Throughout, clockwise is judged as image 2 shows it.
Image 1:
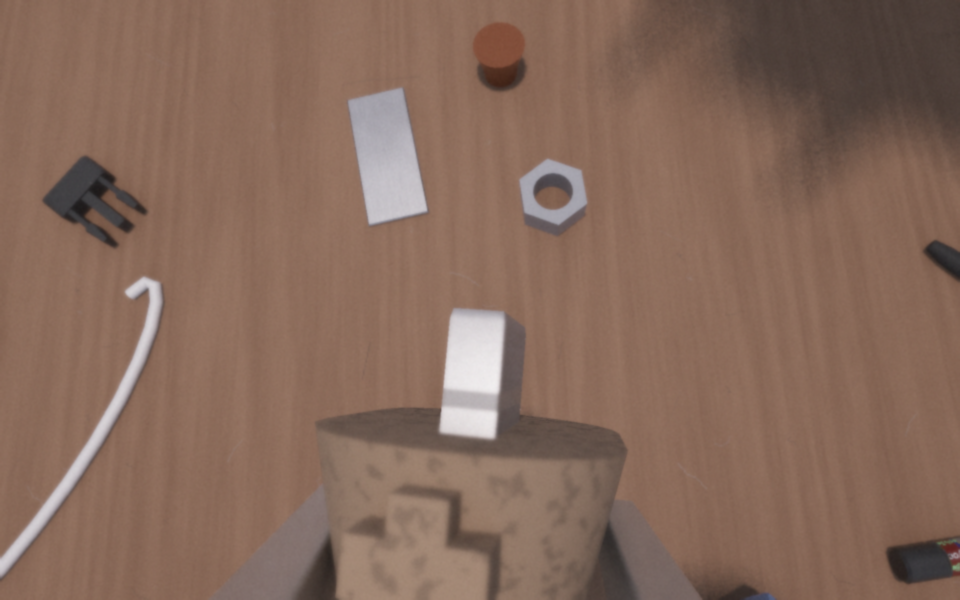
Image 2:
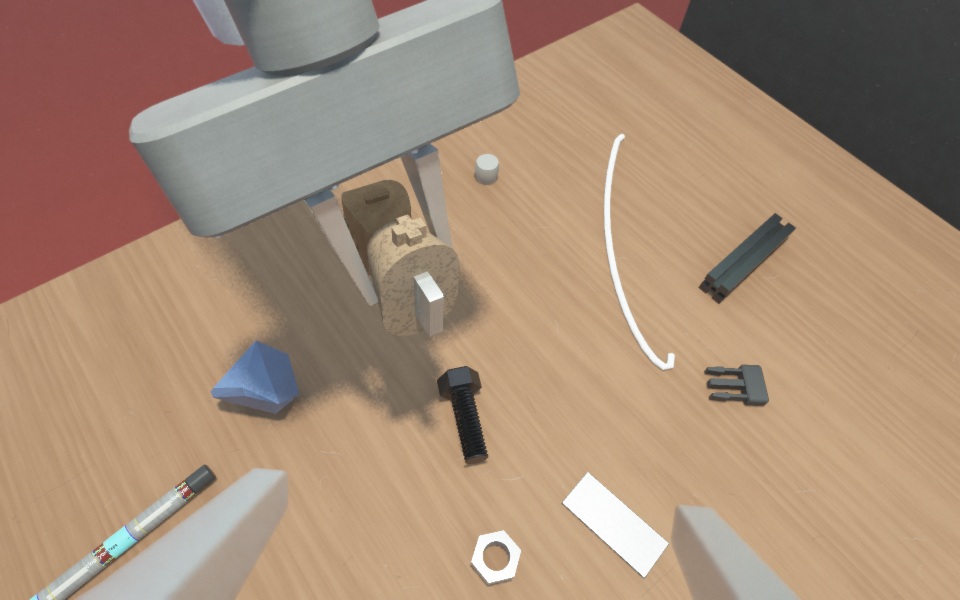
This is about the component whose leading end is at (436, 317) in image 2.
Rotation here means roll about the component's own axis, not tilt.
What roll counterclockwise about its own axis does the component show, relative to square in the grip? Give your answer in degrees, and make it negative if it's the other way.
-9.5
